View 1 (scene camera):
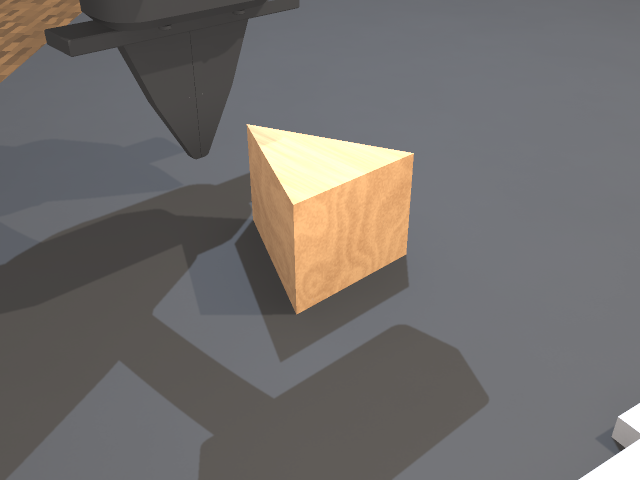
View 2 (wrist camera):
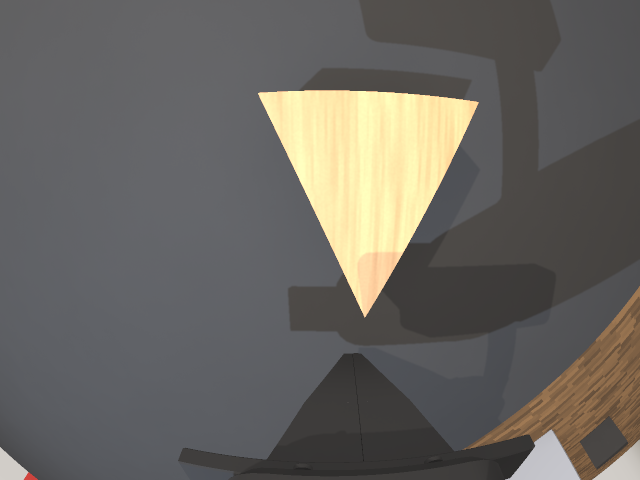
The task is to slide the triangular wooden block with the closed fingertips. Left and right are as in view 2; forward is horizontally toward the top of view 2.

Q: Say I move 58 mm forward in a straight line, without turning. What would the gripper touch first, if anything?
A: The triangular wooden block
